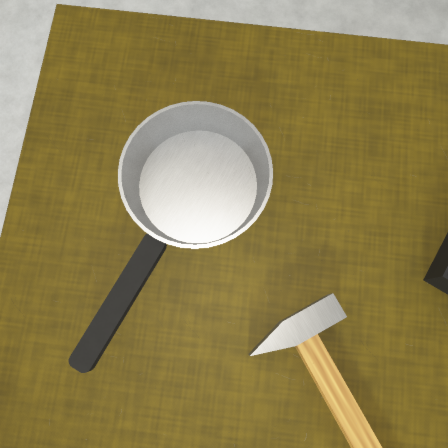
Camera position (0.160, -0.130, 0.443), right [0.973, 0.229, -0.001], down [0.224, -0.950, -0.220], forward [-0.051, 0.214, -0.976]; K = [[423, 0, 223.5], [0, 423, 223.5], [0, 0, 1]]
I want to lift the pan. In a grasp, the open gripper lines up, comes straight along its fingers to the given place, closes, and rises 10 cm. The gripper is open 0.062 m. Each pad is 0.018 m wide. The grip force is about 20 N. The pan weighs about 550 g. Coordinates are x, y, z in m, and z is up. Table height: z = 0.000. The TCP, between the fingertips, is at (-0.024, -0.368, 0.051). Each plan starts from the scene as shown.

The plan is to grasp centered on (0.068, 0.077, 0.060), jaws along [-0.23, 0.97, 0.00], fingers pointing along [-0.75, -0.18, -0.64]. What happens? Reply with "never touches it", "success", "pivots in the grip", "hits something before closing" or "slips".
never touches it

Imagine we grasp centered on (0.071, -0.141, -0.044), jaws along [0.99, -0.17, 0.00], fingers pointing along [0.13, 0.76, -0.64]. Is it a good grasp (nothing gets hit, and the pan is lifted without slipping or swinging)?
No.
